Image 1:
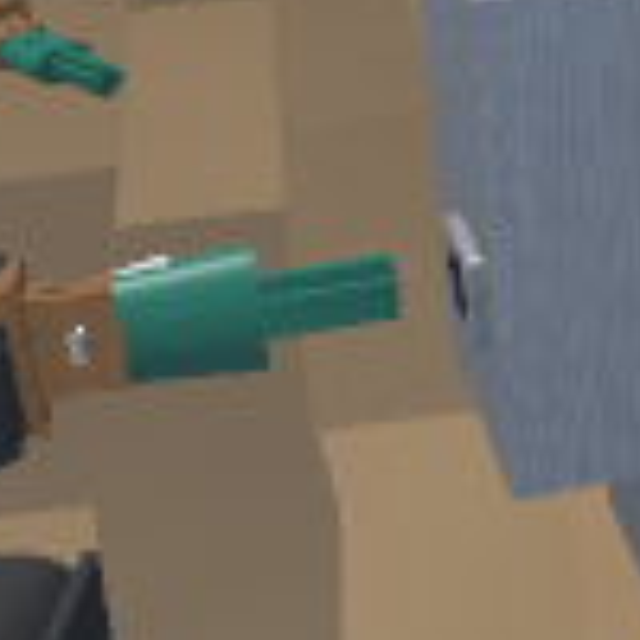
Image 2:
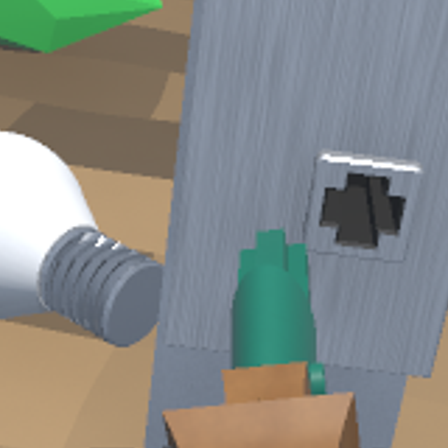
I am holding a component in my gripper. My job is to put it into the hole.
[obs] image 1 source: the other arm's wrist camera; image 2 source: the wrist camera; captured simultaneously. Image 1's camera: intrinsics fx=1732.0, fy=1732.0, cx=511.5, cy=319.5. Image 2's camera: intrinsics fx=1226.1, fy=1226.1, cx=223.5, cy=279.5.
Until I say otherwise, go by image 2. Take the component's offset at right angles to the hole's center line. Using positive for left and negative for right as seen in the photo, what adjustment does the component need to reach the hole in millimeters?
-11.4 mm
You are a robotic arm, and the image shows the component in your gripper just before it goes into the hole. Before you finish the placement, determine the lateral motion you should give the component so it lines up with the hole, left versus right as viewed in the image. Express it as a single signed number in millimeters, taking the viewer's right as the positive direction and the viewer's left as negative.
+11.4 mm
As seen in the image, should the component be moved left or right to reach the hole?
Right
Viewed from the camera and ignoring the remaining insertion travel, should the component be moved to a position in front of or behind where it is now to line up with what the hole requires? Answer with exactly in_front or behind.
in_front
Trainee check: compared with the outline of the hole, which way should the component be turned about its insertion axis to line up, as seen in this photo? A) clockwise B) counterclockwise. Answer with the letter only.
A
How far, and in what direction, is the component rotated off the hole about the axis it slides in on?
15.3 degrees counterclockwise
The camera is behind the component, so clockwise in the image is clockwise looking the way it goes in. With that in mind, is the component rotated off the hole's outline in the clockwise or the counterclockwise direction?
It's rotated off in the counterclockwise direction.
